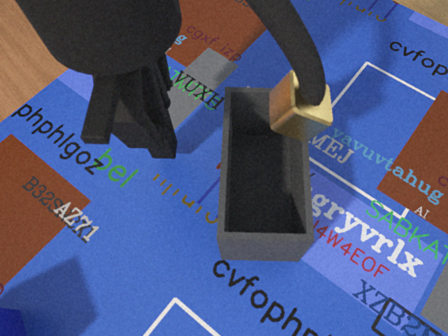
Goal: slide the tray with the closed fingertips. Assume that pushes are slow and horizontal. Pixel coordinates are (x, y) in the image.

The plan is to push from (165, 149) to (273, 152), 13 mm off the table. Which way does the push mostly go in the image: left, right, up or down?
right

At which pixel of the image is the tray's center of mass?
(262, 178)

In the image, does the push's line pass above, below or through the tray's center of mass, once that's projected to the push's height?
Above it

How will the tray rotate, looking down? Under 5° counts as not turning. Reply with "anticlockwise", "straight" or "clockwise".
clockwise
